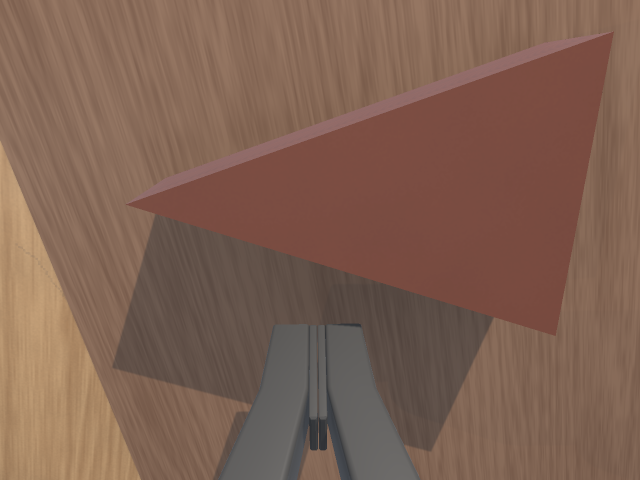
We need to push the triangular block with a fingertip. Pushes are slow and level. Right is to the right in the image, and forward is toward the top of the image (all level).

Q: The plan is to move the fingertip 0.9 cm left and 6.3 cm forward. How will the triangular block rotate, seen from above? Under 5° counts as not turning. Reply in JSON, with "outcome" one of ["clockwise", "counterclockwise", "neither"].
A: {"outcome": "clockwise"}

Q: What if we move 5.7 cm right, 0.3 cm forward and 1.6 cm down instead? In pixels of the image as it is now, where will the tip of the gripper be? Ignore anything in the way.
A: (500, 304)
